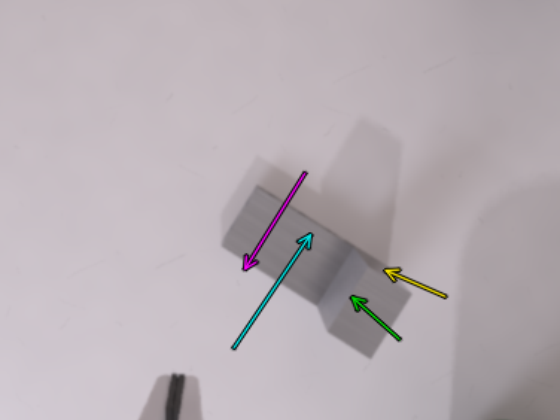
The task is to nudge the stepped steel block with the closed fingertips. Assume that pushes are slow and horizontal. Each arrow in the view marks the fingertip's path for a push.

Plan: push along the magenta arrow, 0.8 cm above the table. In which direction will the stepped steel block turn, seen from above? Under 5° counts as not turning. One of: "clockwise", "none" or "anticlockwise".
anticlockwise
